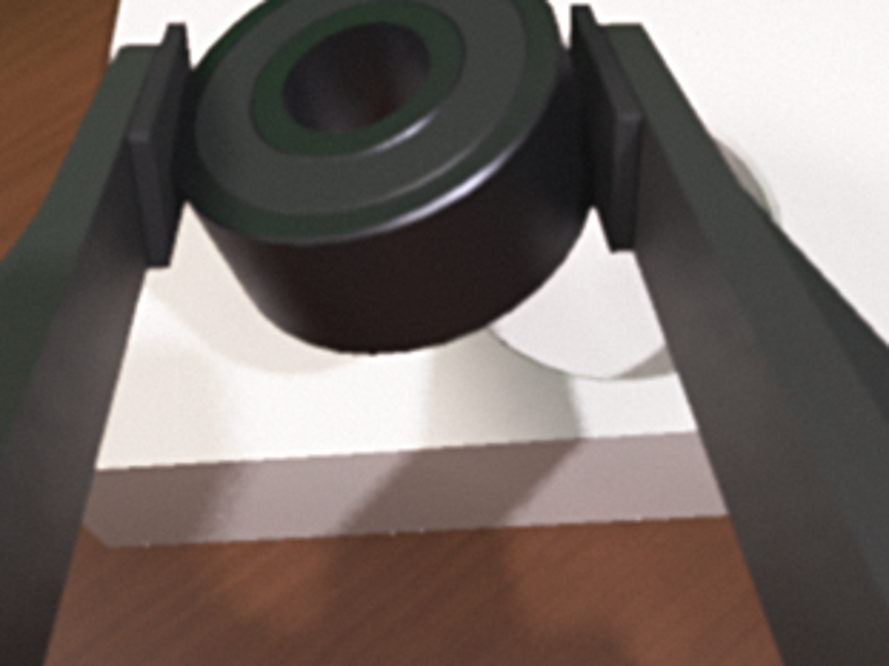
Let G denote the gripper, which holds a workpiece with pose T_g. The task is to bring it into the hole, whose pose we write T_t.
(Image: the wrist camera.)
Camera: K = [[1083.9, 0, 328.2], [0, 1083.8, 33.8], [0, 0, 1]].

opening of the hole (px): [606, 223]
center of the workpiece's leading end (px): [407, 190]
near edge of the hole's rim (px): [635, 374]
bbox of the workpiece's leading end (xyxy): [232, 59, 597, 356]
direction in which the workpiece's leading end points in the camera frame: [0.34, 0.73, 0.59]
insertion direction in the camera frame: [0.20, 0.66, 0.72]
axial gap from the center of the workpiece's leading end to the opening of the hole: 27.8 mm
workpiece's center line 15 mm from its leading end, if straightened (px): [385, 104]
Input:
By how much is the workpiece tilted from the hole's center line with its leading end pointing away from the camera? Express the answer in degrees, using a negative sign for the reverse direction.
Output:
-8
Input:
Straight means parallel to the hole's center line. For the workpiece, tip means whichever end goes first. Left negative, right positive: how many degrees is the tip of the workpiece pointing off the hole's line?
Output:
9°
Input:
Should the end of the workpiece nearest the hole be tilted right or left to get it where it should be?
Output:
left
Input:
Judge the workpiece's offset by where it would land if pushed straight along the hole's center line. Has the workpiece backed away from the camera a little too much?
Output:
No
